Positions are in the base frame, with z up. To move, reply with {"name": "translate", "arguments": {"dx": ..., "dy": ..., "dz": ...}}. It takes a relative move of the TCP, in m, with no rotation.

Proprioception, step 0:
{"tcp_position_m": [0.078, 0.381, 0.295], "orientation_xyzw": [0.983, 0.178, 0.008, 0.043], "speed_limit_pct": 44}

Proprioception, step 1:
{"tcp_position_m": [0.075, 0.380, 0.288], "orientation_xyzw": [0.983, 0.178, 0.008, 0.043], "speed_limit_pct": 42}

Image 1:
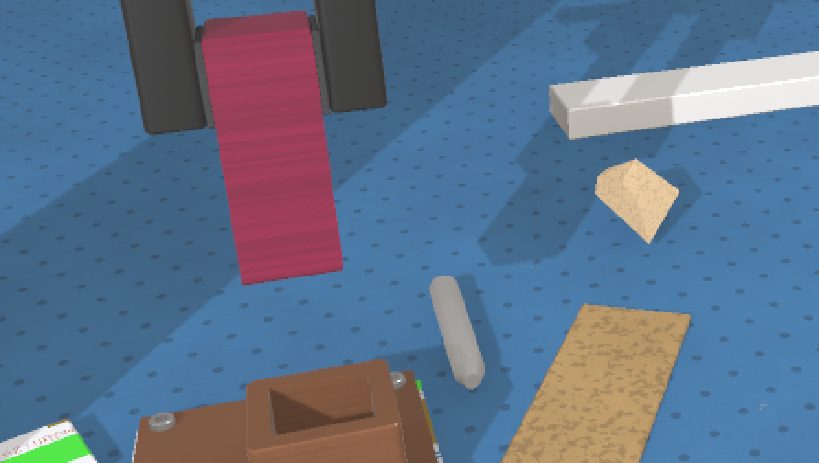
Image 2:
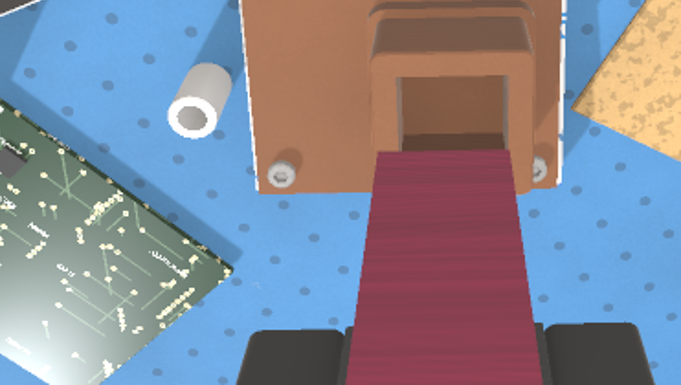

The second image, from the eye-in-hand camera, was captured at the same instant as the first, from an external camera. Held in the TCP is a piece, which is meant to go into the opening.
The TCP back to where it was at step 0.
{"name": "translate", "arguments": {"dx": 0.003, "dy": 0.001, "dz": 0.007}}
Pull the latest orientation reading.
[0.983, 0.178, 0.008, 0.043]
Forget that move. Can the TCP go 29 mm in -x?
{"name": "translate", "arguments": {"dx": -0.029, "dy": 0.000, "dz": 0.000}}
